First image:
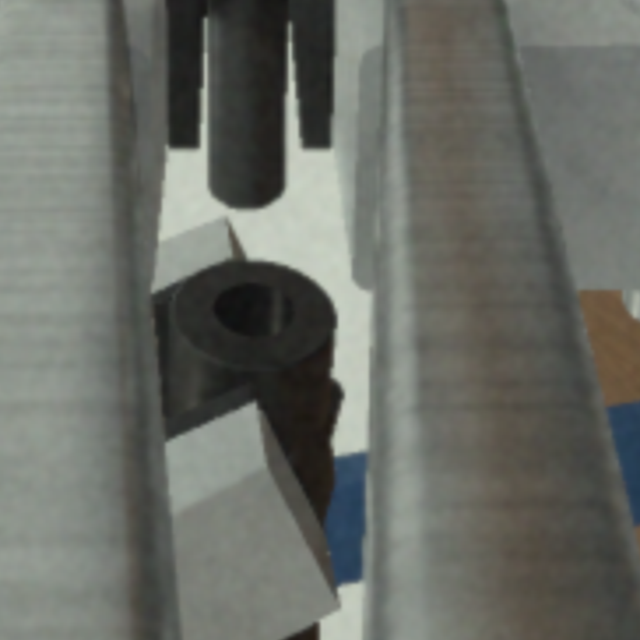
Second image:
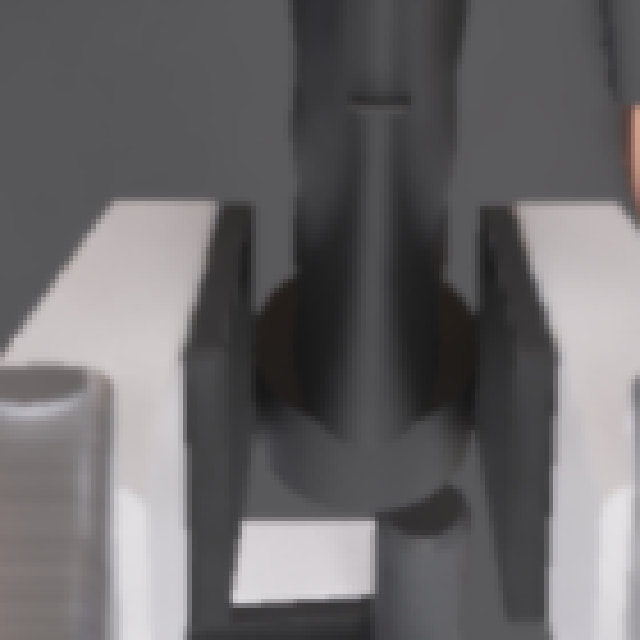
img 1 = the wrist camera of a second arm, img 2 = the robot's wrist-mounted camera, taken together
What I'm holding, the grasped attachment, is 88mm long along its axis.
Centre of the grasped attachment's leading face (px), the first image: [253, 309]
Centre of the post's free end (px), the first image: [247, 193]
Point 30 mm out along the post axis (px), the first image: [246, 461]
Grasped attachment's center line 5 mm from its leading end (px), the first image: [250, 356]
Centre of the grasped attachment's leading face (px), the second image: [363, 424]
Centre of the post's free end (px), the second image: [422, 507]
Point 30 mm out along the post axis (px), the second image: [441, 202]
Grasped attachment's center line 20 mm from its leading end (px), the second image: [370, 224]
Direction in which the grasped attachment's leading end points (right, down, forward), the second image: [-0.04, 0.74, 0.67]
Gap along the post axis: 9.1 mm
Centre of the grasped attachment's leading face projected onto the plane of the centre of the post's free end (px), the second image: [361, 506]
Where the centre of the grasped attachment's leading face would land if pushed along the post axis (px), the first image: [254, 221]
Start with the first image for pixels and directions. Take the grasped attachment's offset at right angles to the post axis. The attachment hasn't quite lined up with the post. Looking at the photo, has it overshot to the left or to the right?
It has overshot to the right.
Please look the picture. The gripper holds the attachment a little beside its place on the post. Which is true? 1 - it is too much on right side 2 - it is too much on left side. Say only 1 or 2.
1
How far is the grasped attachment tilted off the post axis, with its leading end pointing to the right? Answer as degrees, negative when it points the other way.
3
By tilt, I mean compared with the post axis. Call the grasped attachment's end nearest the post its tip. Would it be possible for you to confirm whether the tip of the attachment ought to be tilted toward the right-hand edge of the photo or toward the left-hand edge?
It ought to be tilted toward the left-hand edge.
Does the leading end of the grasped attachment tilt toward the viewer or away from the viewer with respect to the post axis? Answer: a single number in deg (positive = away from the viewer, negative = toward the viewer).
0
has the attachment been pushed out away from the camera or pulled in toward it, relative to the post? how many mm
pulled in toward the camera, 4.5 mm
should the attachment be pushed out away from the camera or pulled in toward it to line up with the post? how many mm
pushed out away from the camera, 4.5 mm
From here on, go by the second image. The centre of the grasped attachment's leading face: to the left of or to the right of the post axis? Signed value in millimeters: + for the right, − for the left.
-4.6
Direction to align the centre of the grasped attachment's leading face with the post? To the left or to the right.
Right
